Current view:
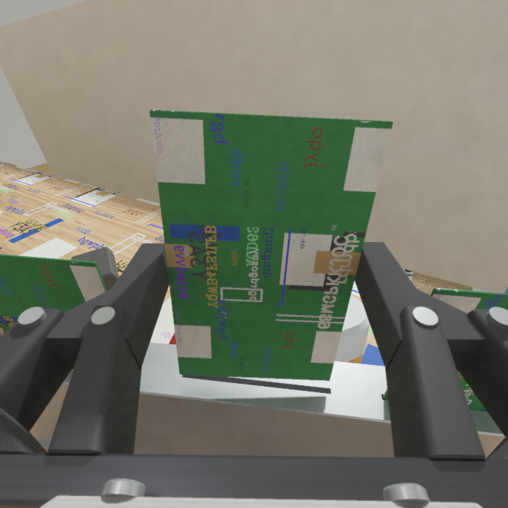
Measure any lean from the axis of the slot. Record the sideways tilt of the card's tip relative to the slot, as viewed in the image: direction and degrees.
Left, 2°
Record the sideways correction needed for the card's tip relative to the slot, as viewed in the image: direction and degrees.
Right, 2°
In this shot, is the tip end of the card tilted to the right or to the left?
It's tilted to the left.
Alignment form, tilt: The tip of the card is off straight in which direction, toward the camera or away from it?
The tip is off straight by 7° toward the camera.
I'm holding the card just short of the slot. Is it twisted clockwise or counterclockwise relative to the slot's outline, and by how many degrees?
Counterclockwise, 6 degrees.
